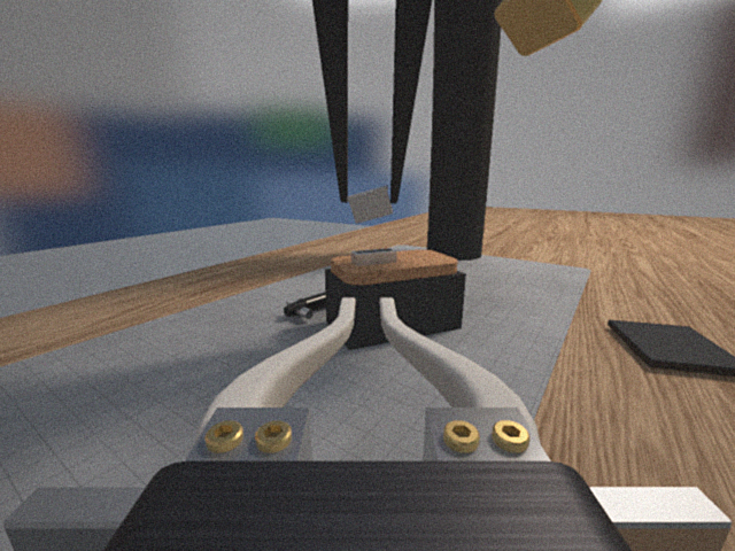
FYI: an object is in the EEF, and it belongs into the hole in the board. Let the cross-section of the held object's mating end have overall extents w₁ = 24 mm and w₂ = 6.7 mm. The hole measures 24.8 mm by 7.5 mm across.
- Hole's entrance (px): [374, 250]
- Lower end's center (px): [374, 217]
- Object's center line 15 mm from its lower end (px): [367, 194]
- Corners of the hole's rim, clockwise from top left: [353, 251], [389, 248], [394, 250], [357, 253]
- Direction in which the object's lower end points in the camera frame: [0.28, 0.88, 0.38]
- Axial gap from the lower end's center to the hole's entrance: 20.5 mm
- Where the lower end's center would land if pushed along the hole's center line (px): [374, 249]
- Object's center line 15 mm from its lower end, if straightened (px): [374, 192]
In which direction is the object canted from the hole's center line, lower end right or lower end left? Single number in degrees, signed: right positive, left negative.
17
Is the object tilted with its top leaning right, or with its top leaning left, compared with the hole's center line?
Left
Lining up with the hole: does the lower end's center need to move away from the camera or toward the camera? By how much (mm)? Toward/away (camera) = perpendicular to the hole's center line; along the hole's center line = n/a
Hard to tell from this view: probably between 15.0 mm toward and 0.0 mm. I'd look again from closer, or from another side.
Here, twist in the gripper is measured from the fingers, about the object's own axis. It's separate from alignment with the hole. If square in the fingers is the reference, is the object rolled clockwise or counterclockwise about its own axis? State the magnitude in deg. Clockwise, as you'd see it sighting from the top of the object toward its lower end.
Clockwise, 2 deg
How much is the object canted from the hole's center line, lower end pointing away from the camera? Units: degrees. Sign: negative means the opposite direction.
8
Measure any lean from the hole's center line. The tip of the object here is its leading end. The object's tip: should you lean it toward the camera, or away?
toward
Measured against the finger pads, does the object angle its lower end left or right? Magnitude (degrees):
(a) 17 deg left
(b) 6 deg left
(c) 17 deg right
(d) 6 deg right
c
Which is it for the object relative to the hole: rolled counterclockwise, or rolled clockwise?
Clockwise
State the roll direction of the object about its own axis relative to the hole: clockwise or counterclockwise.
Clockwise
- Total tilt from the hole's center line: 18 deg
